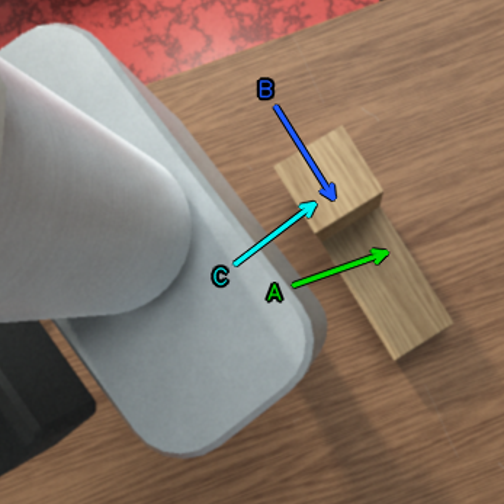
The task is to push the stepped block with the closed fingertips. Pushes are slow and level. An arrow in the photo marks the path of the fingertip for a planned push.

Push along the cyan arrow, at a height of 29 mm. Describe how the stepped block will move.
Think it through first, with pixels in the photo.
The push goes from (235, 263) to (314, 204).
In the photo, it goes mostly right.
The center of mass is at (353, 228).
The push's line passes above the center of mass.
Pushing right, above the center of mass, turns it clockwise.
Answer: It slides, and turns clockwise by about 15° (seen from above).
